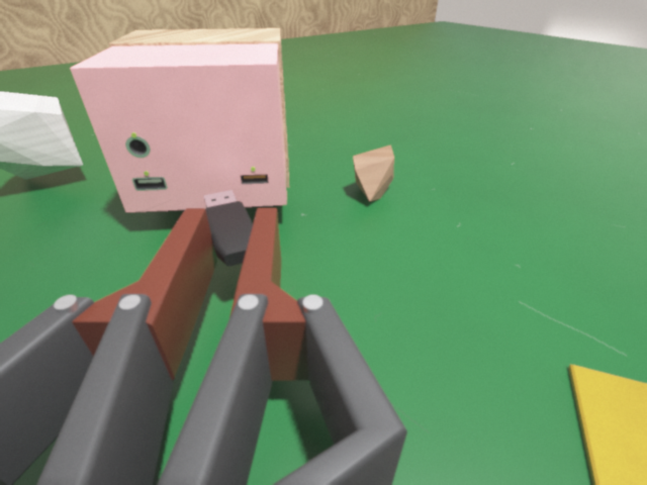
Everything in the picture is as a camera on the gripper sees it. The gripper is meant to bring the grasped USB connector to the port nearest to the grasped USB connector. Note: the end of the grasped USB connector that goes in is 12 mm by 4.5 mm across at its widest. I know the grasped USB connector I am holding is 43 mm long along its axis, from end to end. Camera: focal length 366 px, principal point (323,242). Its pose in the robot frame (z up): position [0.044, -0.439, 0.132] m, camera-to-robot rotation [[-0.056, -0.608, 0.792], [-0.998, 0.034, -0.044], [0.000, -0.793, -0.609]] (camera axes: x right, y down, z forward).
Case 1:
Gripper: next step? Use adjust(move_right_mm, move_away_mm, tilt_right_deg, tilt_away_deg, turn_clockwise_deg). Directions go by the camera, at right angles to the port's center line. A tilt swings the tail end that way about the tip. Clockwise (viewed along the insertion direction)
adjust(13.5, -6.6, -17, 6, 0)

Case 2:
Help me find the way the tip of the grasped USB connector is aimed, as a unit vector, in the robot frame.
[0.94, 0.34, 0.00]

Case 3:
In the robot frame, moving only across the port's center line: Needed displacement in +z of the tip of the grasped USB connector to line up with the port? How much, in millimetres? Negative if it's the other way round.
+2

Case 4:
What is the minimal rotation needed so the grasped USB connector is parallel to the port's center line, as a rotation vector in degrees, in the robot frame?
[0, 0, -18]

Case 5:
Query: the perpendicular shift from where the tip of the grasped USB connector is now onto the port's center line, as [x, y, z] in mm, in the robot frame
[0.5, -14.8, 2.3]

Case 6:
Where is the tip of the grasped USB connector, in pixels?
(218,197)

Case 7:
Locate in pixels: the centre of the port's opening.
(254,179)

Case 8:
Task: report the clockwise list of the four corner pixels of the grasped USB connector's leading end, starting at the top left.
(203,195), (231,189), (233,198), (205,204)

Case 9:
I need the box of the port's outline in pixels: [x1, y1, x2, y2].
[240, 173, 268, 184]

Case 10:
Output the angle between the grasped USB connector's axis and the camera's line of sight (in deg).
29°

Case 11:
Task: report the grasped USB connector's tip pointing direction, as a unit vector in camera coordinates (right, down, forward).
[-0.39, -0.56, 0.73]

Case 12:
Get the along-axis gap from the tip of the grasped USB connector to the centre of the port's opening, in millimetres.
10 mm

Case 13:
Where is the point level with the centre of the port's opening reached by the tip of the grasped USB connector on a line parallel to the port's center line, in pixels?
(221,185)
